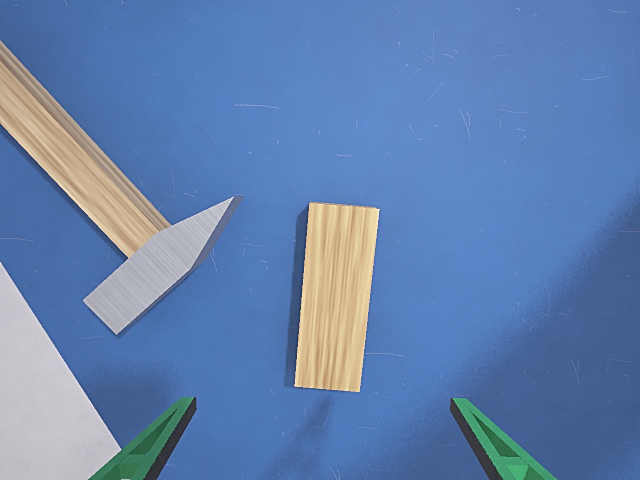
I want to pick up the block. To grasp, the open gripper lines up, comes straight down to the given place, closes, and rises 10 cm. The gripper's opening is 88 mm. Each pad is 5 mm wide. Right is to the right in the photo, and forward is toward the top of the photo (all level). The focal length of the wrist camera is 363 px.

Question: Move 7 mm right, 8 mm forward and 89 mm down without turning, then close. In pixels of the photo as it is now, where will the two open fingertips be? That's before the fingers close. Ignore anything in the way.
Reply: (260, 301) and (410, 302)

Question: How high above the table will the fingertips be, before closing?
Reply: 24 mm

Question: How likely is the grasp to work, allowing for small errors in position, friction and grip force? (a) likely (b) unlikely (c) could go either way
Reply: b

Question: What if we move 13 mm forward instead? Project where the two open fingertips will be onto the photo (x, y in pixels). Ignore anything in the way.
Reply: (194, 366) and (452, 367)

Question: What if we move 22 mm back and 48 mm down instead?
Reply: (232, 388) and (413, 389)

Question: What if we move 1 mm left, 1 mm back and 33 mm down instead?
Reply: (220, 361) and (421, 362)

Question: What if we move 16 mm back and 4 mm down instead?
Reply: (202, 437) and (443, 438)

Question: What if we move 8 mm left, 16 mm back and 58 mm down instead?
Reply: (221, 366) and (392, 367)

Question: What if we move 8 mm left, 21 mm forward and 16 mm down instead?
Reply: (187, 327) and (417, 328)
